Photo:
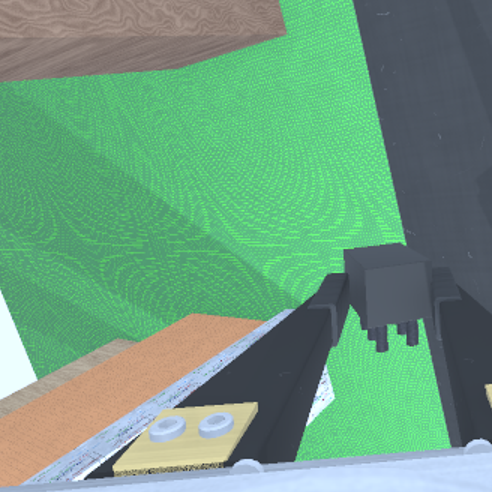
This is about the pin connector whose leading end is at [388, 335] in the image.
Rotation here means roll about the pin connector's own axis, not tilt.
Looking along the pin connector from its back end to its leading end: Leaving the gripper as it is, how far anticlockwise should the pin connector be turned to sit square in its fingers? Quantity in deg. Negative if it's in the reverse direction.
-18
